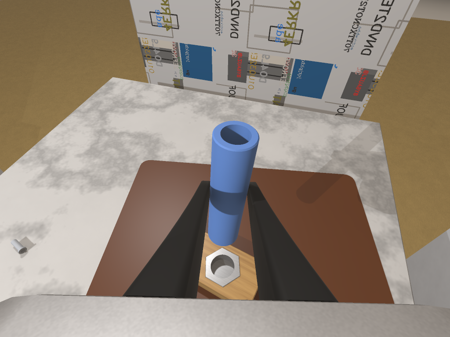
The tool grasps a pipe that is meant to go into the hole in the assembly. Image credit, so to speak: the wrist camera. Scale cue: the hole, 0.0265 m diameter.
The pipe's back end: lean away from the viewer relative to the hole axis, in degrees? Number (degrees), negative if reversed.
+1.5
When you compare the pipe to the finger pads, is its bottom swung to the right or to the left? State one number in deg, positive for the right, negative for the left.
-3.3
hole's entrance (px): [222, 266]
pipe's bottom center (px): [223, 232]
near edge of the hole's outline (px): [222, 278]
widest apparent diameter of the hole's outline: 24 px
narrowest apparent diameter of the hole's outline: 24 px
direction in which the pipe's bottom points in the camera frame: [-0.07, 0.68, 0.73]
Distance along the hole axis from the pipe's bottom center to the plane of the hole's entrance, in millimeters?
Hard to tell from this far: probably 63 to 94 mm. A closer look would settle it.
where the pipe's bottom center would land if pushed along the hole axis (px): [222, 267]
